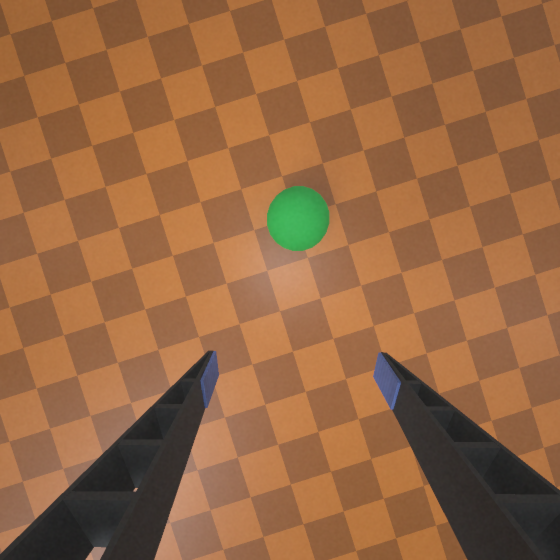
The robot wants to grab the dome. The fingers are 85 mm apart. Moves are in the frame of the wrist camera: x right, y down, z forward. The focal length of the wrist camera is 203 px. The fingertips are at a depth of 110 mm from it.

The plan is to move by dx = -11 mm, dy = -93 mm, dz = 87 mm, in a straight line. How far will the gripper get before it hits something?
About 82 mm
